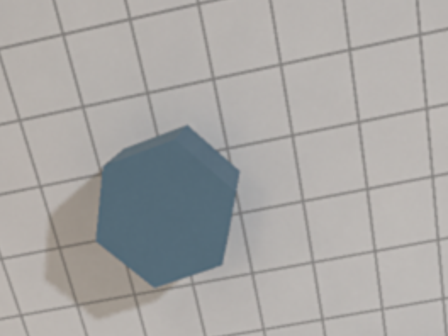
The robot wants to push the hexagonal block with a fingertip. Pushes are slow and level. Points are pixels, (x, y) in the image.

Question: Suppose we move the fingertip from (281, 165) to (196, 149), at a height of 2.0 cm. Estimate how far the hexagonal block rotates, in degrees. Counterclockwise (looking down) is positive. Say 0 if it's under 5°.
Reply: 32

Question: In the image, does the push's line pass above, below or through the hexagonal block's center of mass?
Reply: Above it

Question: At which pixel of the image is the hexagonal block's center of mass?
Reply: (171, 204)
